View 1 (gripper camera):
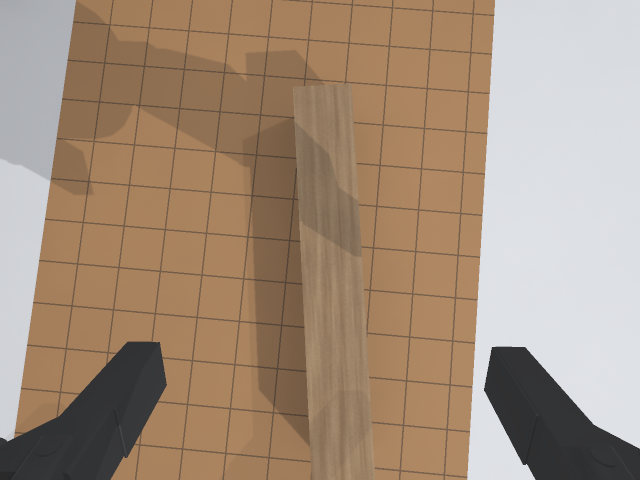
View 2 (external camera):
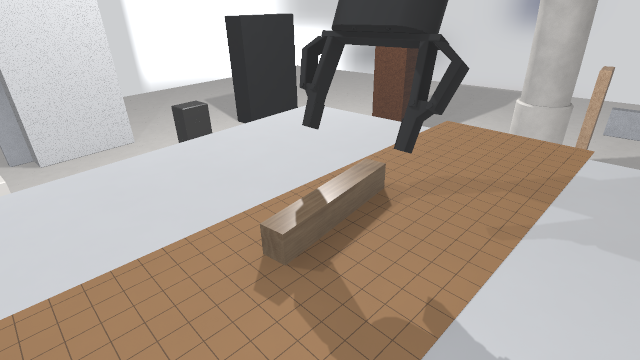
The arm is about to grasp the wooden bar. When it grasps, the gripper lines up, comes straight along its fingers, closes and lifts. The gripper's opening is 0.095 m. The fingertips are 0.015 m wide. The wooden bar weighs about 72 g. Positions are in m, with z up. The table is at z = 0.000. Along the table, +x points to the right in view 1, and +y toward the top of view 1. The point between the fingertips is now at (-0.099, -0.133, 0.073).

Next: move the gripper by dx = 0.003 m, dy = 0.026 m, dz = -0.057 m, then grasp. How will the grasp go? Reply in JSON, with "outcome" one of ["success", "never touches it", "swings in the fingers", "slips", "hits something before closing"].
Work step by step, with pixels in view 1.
Open fingertips: (225, 274) and (440, 277)
Their height above the table: 0.016 m
Way in: clear.
The fingers overlap it by 0.019 m from their tips.
Width at the pads: 0.025 m
Once gripped, the pads press on it head-on.
Weight: about 72 g
Center of mass: (331, 276)
The pads can hold that.
Answer: {"outcome": "success"}

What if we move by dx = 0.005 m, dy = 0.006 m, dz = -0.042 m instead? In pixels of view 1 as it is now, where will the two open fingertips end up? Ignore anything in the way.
(218, 324) and (455, 327)

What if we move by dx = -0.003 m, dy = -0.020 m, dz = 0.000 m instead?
(151, 435) and (479, 441)

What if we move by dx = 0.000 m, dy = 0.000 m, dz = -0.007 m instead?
(172, 358) and (478, 363)
